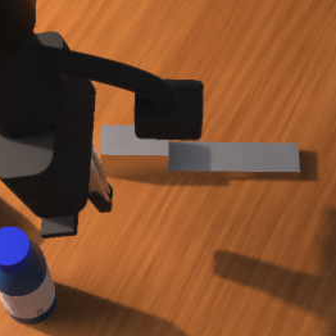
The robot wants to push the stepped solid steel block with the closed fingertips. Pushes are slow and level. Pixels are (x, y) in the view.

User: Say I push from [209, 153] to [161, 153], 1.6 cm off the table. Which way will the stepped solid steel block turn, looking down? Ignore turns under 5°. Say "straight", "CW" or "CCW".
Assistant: straight
